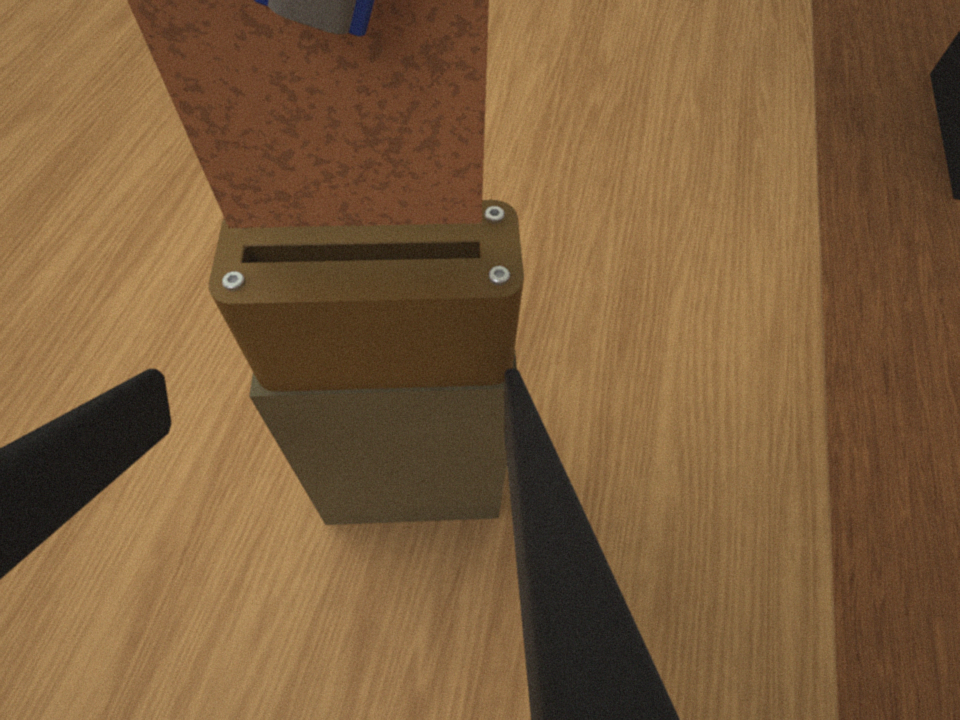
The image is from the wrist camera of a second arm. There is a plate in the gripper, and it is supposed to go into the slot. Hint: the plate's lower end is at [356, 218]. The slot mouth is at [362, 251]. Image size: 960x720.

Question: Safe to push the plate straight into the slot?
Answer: Yes. It's lined up and straight, so guide it straight in.
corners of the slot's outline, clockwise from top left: [244, 245], [479, 240], [480, 257], [241, 262]
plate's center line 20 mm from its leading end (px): [341, 141]
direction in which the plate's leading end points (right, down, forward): [-0.02, 0.52, 0.85]
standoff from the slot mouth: 10 mm
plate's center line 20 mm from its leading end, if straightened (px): [341, 140]
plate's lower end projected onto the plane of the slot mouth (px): [363, 251]
